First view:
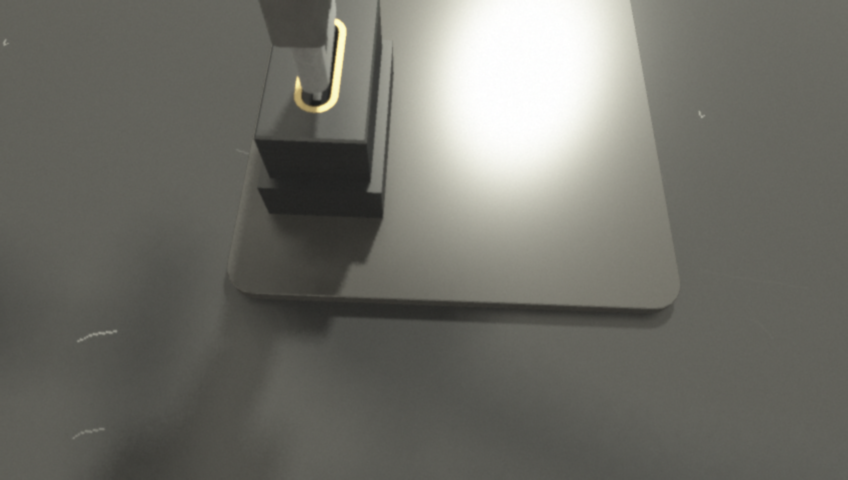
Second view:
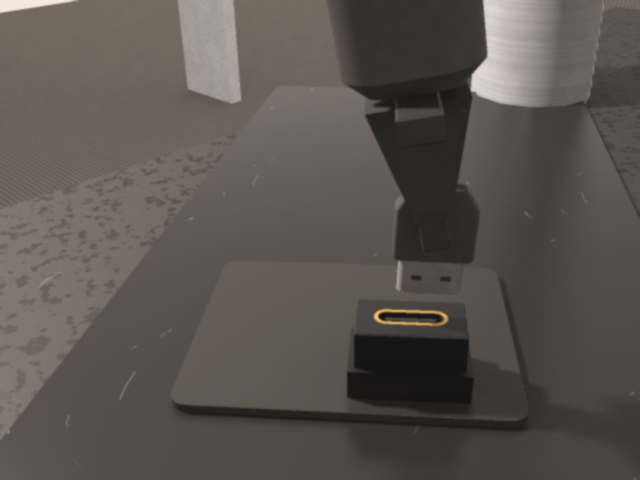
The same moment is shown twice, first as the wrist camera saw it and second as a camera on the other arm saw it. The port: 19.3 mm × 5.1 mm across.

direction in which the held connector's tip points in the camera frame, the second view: [-0.01, 0.88, 0.48]
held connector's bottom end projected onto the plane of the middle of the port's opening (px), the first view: (326, 84)
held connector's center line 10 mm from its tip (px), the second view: (431, 260)
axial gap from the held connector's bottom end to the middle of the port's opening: 9 mm
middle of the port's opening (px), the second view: (410, 317)
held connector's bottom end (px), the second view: (428, 290)
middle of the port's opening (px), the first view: (320, 62)
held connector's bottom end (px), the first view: (318, 46)
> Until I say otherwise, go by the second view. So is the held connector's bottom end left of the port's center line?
no
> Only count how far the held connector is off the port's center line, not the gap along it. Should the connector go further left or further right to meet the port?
left
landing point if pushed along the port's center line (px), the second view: (427, 315)
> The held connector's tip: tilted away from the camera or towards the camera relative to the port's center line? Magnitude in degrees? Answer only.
0°
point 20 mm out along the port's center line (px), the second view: (413, 258)
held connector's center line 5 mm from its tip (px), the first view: (313, 21)
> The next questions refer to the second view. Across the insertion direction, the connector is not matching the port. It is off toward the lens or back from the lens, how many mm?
Back from the lens, 2 mm.
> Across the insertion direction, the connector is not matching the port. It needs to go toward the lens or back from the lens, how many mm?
Toward the lens, 2 mm.
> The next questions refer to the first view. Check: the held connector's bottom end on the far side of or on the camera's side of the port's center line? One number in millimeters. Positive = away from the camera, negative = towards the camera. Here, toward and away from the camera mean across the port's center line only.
-5
